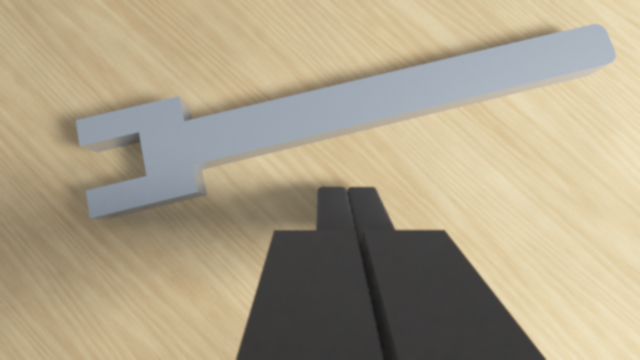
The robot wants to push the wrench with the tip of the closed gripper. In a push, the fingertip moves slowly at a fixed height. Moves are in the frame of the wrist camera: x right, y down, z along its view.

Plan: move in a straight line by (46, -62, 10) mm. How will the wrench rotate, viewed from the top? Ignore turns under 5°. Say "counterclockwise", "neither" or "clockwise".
counterclockwise
